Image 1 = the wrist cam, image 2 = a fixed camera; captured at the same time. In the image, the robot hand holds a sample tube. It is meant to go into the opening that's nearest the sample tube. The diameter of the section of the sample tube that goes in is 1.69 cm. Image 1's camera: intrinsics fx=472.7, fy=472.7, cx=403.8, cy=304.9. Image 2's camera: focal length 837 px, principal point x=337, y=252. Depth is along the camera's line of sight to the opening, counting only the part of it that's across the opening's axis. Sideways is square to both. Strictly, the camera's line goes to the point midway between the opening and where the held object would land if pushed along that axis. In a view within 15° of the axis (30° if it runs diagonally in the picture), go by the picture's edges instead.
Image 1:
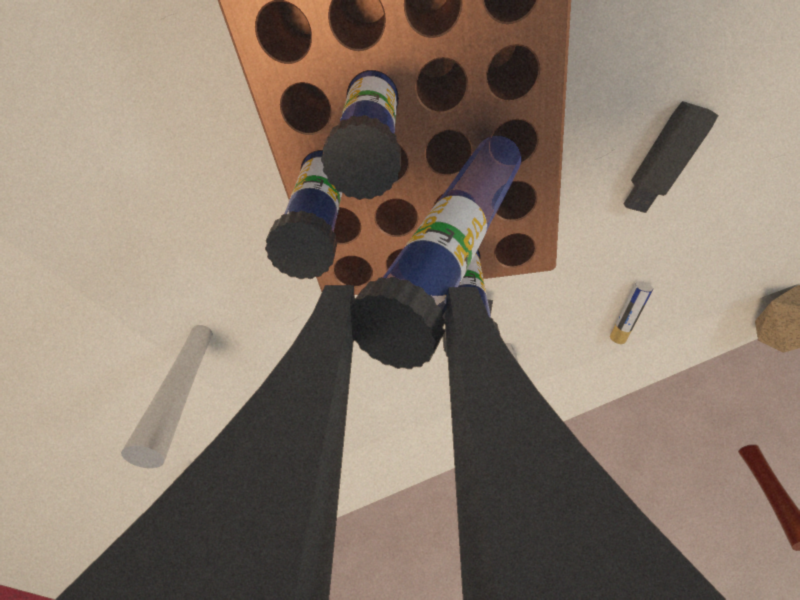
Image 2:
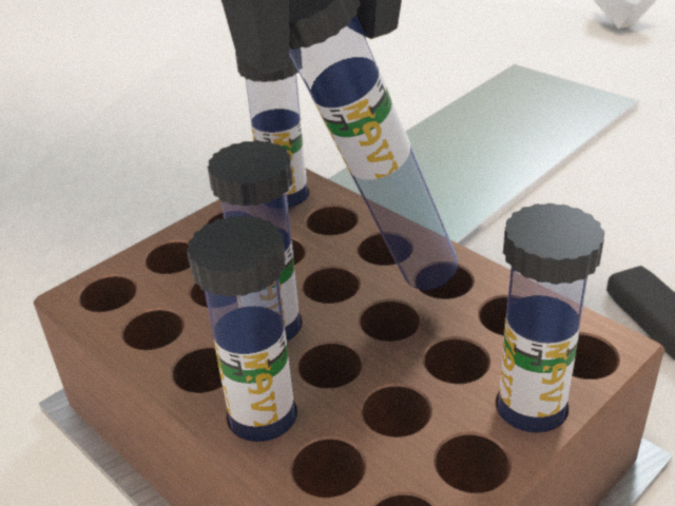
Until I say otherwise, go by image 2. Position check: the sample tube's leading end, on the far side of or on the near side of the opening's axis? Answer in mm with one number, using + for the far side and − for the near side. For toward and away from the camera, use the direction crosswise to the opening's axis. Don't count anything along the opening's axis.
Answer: -6.0

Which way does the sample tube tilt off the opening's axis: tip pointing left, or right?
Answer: Right

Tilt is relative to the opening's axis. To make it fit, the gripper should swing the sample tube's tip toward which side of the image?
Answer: Left

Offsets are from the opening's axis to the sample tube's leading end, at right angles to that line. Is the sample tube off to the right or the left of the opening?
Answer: It's off to the left.

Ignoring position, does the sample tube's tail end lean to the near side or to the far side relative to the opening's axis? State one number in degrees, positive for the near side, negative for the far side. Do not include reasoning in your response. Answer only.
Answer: +15.0
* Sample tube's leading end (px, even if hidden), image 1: x=498, y=158
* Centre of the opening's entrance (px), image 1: x=513, y=143
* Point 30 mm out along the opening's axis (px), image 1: x=529, y=179
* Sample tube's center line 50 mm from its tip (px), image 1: x=457, y=224
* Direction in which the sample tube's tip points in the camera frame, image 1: [0.38, -0.60, 0.70]
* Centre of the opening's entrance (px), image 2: x=443, y=279
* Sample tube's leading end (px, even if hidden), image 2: x=430, y=267
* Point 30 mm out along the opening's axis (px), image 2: x=446, y=198
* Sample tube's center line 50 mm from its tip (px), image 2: x=377, y=152
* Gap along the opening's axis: 9.1 mm
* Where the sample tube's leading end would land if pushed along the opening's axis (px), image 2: x=430, y=291
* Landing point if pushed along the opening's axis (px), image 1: x=494, y=148
